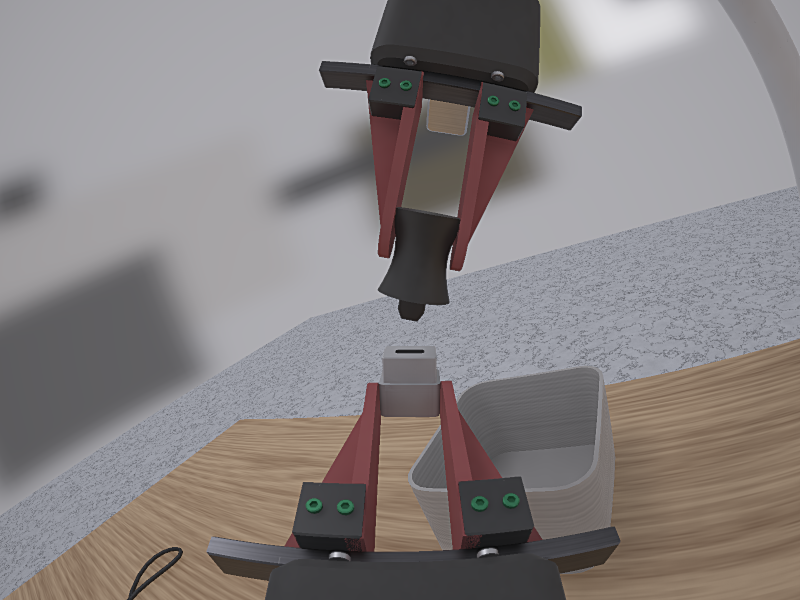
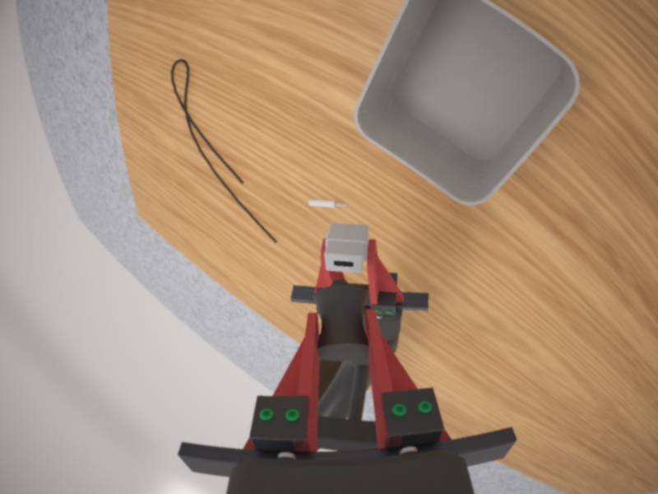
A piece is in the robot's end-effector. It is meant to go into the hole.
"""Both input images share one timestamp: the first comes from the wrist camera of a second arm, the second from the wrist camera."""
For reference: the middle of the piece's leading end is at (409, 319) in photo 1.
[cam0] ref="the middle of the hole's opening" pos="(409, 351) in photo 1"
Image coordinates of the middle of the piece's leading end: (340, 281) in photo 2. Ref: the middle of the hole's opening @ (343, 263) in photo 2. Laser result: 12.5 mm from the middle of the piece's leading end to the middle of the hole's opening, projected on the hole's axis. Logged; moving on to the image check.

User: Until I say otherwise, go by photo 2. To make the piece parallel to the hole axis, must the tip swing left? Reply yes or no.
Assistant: no

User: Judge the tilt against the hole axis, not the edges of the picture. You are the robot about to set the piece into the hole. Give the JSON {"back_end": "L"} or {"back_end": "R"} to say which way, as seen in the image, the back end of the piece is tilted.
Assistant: {"back_end": "R"}

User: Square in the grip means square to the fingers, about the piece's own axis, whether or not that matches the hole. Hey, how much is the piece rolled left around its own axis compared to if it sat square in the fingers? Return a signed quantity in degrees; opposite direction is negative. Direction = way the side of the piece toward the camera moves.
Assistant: 0

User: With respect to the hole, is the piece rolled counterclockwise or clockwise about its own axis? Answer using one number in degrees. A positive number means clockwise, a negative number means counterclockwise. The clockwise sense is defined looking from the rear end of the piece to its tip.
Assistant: 2

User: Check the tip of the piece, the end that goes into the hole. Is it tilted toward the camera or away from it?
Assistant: Toward the camera

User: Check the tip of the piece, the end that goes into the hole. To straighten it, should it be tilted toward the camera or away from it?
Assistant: Away from it

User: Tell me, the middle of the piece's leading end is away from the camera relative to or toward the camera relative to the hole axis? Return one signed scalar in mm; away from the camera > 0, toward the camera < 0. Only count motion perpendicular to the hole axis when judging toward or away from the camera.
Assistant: 0

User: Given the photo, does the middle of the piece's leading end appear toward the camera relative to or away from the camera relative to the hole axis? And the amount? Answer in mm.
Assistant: 0 mm
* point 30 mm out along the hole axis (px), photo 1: (408, 272)
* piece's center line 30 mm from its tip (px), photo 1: (423, 240)
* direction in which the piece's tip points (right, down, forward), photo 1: [-0.16, 0.94, 0.28]
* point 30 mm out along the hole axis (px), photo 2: (334, 309)
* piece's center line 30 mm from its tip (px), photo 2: (342, 333)
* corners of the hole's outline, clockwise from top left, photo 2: (333, 260), (353, 261), (353, 267), (333, 265)
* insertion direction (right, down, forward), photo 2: [0.17, -0.69, 0.71]
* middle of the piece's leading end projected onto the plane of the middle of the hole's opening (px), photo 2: (343, 263)
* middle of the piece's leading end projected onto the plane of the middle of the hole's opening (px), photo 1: (409, 351)

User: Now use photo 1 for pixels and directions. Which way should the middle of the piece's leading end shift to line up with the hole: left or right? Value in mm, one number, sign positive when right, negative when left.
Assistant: 0

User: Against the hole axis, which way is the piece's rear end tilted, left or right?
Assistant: right

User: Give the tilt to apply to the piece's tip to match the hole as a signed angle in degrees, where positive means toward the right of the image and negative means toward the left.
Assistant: +11°
